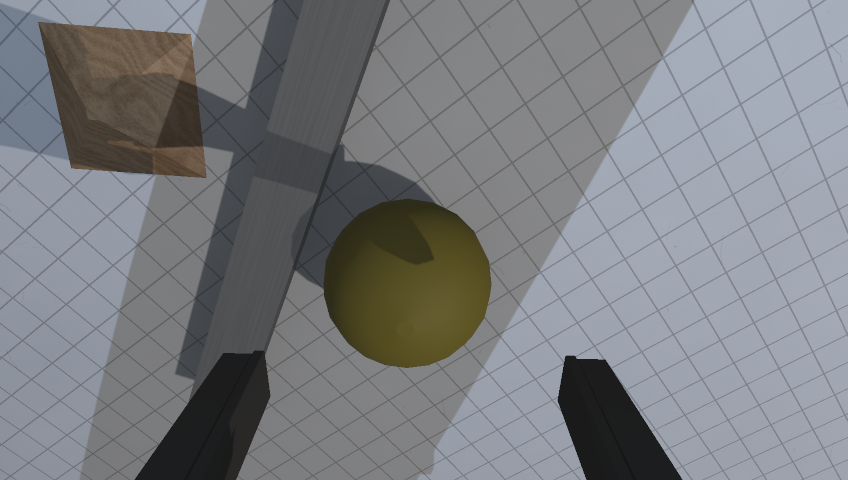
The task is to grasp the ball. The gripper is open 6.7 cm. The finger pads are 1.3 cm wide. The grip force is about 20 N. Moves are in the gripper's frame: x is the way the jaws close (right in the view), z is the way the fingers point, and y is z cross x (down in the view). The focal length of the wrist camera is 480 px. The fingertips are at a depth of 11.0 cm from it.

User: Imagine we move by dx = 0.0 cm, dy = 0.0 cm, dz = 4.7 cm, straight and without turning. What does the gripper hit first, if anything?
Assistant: Nothing
